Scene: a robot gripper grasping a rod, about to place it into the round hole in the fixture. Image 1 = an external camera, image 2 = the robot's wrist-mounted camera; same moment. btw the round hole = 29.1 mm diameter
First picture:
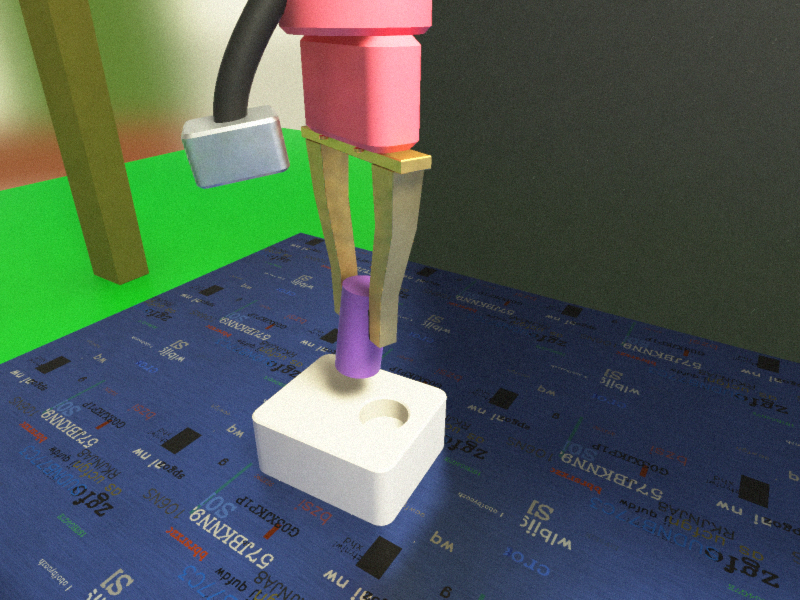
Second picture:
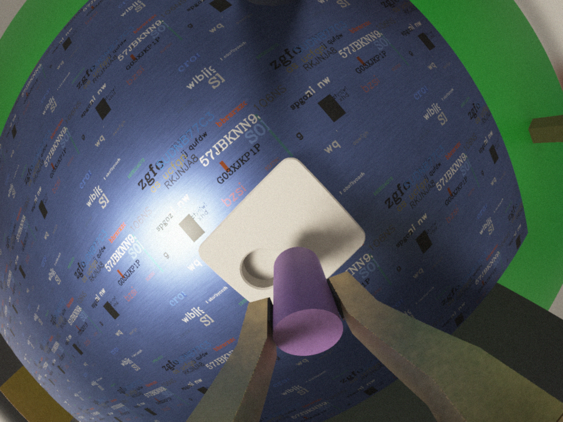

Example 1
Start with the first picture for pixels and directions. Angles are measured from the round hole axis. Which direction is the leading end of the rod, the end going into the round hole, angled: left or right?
left

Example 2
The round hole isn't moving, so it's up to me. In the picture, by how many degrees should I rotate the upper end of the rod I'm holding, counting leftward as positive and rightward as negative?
7°

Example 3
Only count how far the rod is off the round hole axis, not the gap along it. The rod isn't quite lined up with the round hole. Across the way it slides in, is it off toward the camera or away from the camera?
away

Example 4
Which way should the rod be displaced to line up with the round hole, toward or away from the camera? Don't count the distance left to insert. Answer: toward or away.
toward

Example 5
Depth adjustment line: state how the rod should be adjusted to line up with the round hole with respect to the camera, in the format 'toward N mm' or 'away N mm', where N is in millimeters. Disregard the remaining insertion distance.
toward 18 mm

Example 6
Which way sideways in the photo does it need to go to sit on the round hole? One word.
right

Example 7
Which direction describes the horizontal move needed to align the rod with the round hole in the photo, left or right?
Right

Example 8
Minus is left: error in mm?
-15 mm
